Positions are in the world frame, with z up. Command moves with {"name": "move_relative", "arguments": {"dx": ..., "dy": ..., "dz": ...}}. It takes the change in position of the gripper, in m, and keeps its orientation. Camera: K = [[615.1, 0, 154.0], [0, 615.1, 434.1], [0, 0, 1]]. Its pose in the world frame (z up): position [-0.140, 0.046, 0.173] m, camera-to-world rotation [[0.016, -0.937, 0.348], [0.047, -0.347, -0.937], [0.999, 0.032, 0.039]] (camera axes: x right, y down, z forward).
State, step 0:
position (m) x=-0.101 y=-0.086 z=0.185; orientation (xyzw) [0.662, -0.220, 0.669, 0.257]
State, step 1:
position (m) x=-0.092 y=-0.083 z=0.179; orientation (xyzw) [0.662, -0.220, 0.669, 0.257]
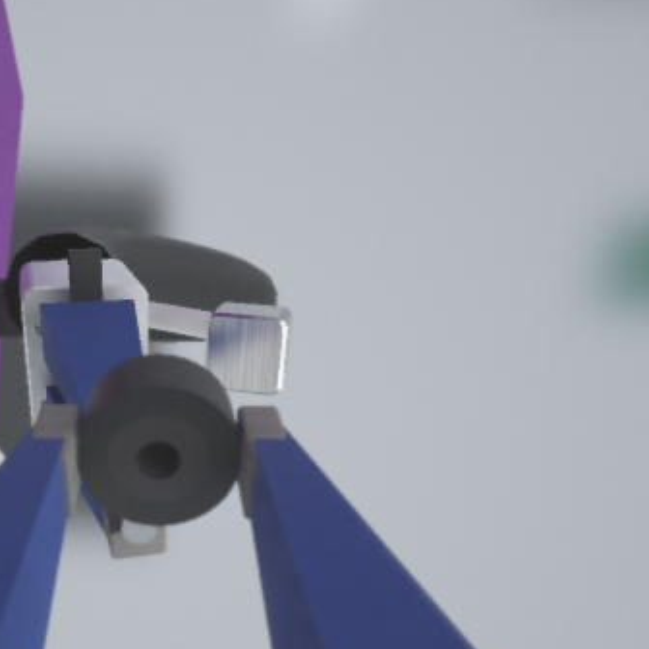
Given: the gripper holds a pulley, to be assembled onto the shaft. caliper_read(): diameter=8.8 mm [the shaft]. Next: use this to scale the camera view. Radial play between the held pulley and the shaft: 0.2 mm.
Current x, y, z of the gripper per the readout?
x=-0.092 y=-0.083 z=0.179

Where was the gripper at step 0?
x=-0.101 y=-0.086 z=0.185
